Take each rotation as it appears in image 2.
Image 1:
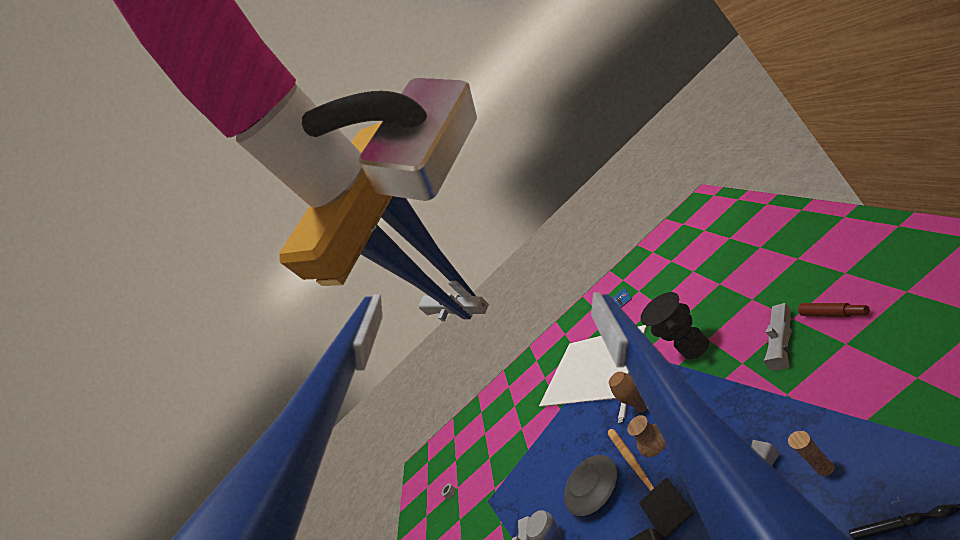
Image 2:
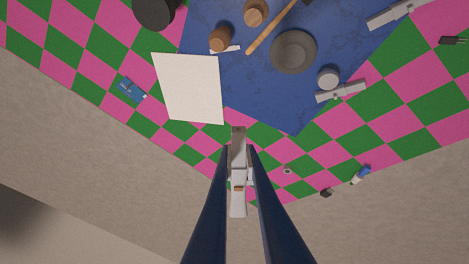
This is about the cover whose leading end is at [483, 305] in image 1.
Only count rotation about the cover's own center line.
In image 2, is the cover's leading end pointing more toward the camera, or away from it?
toward
